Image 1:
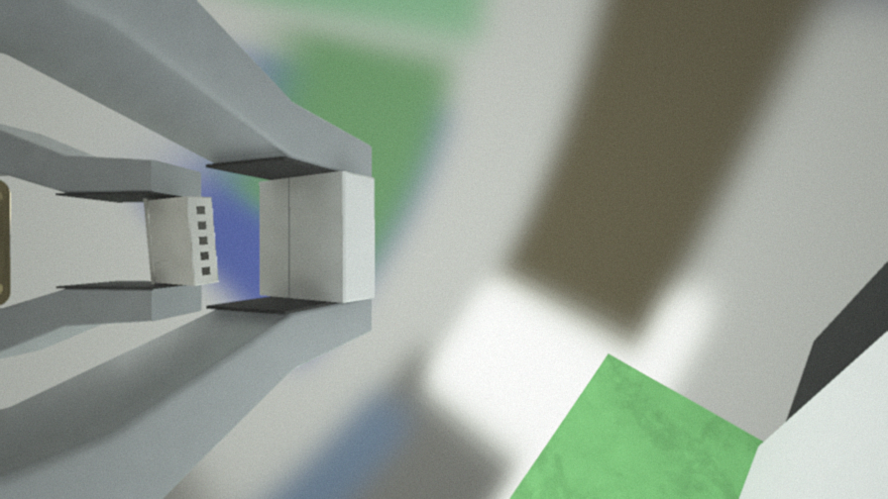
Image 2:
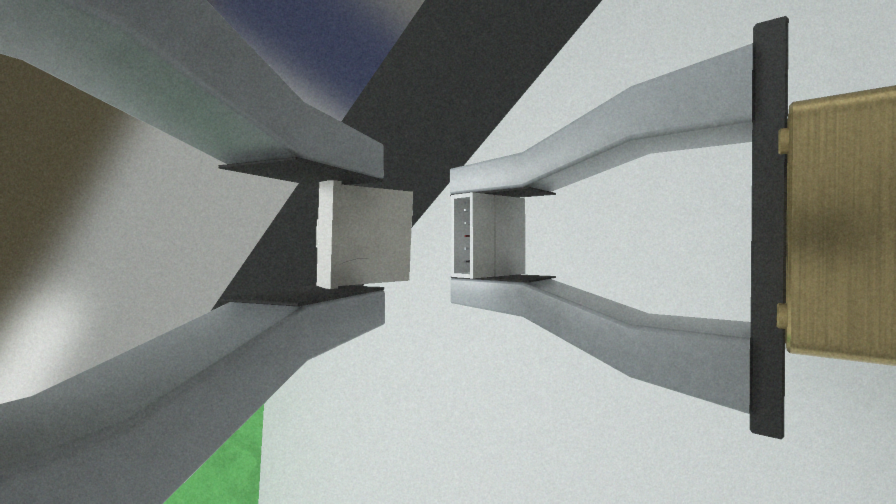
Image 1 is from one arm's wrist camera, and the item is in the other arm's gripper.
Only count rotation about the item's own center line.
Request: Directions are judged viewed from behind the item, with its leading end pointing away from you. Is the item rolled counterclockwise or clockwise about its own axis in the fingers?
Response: clockwise
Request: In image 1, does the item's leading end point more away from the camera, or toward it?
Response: toward
